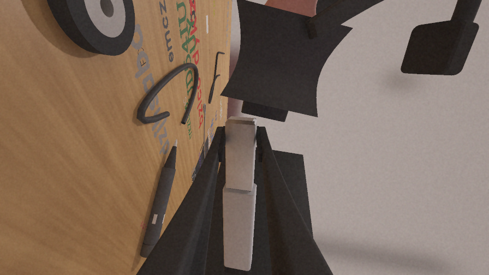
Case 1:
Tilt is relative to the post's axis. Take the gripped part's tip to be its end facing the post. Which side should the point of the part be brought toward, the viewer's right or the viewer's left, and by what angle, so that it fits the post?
The viewer's right, 11°
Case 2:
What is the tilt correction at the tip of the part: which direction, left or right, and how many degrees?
Right, 11°
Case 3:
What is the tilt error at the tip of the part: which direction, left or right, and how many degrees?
Left, 11°
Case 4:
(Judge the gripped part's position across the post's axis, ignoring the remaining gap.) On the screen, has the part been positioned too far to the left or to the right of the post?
It has been positioned too far to the right.
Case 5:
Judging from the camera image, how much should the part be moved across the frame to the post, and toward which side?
13 mm toward the left
